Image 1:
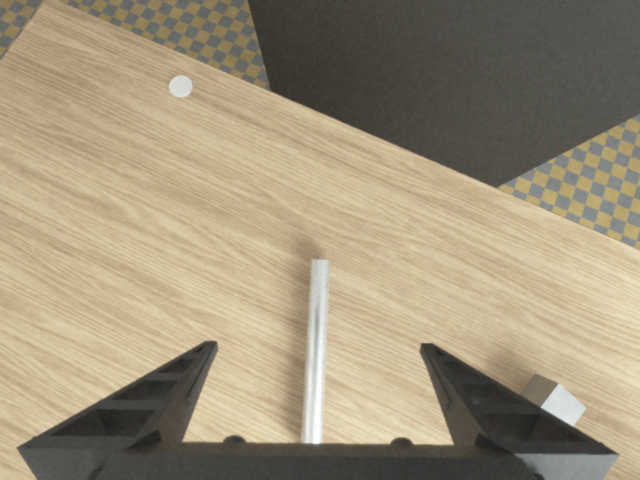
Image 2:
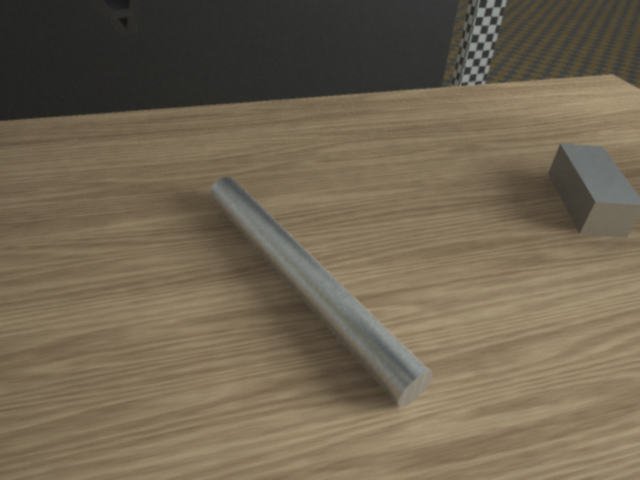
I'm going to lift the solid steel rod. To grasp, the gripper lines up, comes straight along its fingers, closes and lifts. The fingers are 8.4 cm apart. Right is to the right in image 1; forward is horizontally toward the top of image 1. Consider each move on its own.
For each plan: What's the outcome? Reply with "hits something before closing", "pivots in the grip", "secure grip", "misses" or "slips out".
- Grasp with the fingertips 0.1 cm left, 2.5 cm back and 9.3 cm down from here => slips out
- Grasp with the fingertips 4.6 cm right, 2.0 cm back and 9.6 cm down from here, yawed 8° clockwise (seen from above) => hits something before closing
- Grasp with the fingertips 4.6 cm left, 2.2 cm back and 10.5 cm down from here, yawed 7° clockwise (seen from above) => hits something before closing
